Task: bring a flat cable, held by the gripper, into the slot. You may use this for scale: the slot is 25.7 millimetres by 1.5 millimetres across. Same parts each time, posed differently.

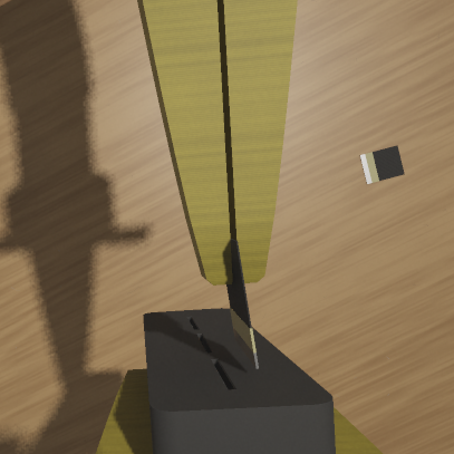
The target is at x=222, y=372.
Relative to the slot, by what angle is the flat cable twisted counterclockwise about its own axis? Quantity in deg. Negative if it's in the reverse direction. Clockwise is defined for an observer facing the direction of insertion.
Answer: 0

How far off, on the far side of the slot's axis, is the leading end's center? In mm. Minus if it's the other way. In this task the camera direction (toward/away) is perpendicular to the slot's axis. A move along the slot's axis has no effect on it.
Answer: 7.5

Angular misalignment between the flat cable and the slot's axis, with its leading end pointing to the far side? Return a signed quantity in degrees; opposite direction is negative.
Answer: 4

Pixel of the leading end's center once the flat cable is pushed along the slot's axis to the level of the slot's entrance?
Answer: x=246, y=364

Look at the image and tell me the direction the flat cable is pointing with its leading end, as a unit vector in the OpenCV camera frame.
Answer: [0.19, 0.98, 0.11]

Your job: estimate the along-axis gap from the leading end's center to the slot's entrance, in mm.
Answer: 3.0

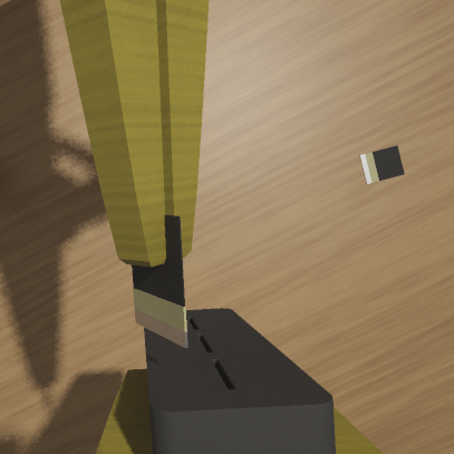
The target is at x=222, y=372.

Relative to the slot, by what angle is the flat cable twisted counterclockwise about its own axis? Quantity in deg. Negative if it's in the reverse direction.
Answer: 28

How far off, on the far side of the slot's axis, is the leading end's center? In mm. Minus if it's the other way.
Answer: 0.8

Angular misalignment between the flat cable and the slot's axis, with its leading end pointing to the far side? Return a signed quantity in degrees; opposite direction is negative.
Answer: 7

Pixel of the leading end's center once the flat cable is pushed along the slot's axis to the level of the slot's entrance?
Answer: x=162, y=373

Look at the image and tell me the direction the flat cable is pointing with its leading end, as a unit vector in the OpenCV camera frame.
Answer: [0.08, 0.98, 0.17]

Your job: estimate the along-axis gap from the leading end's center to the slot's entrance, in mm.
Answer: 10.3

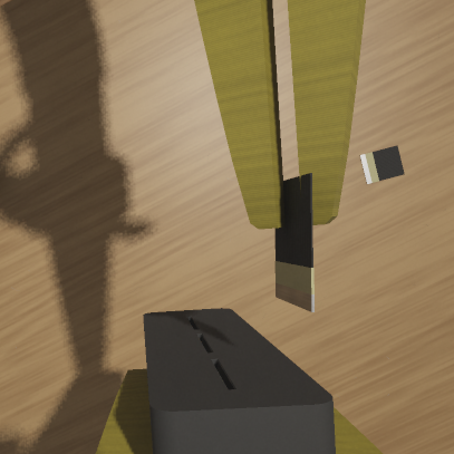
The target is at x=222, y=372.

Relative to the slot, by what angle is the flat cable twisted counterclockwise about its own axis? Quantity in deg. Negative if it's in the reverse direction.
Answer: 3

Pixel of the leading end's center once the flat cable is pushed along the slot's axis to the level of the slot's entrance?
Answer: x=296, y=367

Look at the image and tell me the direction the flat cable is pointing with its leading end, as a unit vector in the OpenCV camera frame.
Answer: [0.04, 1.00, 0.06]

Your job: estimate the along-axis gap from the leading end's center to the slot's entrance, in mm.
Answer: 16.1

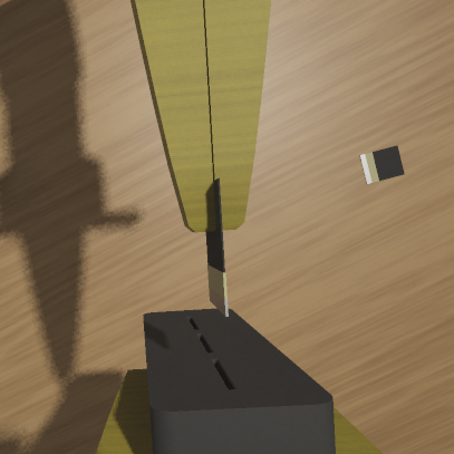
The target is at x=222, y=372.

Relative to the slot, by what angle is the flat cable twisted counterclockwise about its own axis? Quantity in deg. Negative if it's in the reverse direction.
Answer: 0

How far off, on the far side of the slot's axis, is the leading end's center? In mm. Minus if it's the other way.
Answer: 0.0

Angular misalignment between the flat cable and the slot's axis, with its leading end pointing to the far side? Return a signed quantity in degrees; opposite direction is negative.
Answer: 0

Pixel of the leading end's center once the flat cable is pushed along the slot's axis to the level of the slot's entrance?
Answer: x=222, y=372

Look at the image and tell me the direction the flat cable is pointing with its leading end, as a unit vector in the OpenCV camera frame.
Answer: [0.08, 1.00, 0.06]

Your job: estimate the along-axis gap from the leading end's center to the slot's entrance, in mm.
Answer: 16.5
